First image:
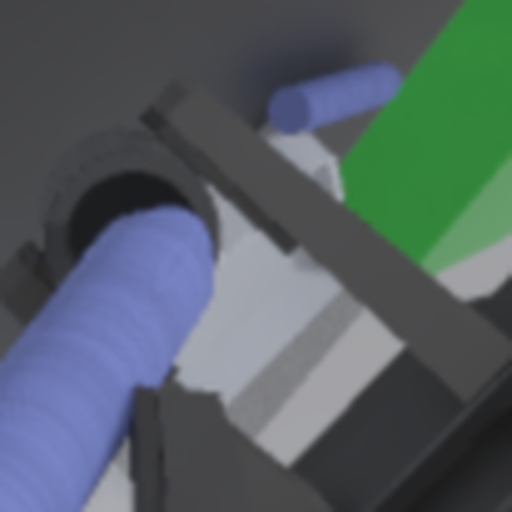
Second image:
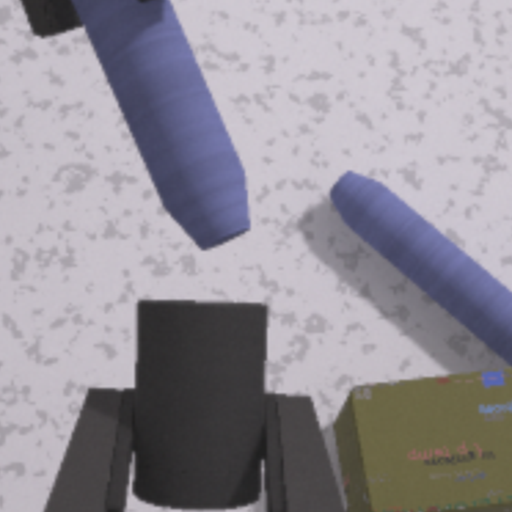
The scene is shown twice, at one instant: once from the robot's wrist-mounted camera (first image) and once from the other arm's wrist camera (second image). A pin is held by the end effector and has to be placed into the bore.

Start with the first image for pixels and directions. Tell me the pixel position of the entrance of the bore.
(132, 238)
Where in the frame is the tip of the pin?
(174, 242)
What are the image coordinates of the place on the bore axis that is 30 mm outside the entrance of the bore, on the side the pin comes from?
(151, 281)
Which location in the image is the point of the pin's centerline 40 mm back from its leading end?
(48, 422)
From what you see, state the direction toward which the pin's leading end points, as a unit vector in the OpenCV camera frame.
[0.37, -0.46, 0.81]
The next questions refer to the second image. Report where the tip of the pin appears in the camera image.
(226, 239)
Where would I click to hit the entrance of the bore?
(202, 301)
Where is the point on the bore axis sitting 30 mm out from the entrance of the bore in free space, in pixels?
(209, 100)
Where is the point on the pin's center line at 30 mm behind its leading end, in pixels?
(144, 53)
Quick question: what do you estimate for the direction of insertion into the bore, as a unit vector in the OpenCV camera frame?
[-0.03, 0.99, 0.13]
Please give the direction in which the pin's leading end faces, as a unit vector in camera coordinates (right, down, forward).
[0.41, 0.91, 0.04]
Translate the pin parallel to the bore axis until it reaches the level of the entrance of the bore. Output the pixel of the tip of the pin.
(223, 302)
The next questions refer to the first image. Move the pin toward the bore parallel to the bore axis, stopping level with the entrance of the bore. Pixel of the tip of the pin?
(167, 231)
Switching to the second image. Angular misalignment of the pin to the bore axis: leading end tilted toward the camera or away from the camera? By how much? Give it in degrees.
toward, 4°
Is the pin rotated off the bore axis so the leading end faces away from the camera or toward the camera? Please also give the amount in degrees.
toward, 4°
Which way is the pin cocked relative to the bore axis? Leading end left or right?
right
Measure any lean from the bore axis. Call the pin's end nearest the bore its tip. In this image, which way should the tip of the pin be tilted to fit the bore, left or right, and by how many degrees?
Left, 26 degrees
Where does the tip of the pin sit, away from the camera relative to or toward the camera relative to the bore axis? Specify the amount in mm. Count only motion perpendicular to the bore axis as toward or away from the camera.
toward, 2.3 mm
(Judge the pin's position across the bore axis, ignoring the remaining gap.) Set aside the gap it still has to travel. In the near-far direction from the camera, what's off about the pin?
It's too near the camera.
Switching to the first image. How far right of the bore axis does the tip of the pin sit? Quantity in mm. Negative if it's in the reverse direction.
3.9
